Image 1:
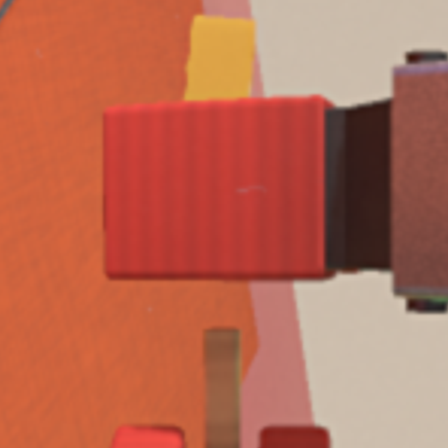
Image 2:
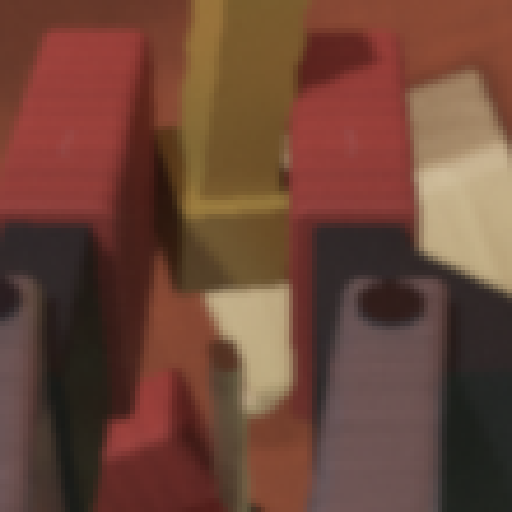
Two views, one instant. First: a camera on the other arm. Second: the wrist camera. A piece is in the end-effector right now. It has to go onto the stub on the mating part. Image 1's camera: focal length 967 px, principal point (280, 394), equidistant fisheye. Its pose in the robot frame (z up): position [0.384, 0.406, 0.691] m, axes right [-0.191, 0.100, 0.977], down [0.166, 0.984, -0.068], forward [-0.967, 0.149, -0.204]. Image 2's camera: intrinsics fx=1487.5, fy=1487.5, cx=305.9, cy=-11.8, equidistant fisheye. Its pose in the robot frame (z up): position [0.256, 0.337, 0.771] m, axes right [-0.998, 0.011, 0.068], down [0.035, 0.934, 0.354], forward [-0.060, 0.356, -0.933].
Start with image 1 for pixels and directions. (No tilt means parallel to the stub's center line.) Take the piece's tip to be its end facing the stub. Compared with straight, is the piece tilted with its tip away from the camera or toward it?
It's tilted with its tip toward the camera.
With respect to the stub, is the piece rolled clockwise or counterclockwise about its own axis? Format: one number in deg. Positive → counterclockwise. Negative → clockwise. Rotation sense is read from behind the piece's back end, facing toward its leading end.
2
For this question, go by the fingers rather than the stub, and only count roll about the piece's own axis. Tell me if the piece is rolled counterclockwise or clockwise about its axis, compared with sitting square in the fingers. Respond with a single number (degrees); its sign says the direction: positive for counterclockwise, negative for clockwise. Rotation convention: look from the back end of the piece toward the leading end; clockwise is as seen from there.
17
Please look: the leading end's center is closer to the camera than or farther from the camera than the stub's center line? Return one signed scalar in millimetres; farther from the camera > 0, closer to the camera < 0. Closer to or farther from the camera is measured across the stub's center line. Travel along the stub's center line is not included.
0.2
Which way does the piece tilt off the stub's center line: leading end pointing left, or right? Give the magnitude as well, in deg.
left, 5 deg
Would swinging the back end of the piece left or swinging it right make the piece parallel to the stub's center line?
left
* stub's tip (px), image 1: (221, 329)
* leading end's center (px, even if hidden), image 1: (203, 248)
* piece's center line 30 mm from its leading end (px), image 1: (224, 36)
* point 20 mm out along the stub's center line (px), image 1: (221, 180)
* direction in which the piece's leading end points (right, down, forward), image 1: [-0.09, 1.00, 0.04]
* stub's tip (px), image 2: (225, 354)
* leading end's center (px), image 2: (215, 246)
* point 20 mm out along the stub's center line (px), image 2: (217, 176)
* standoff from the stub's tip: 10.9 mm
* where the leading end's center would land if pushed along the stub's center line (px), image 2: (220, 338)
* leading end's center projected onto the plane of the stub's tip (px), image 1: (204, 329)
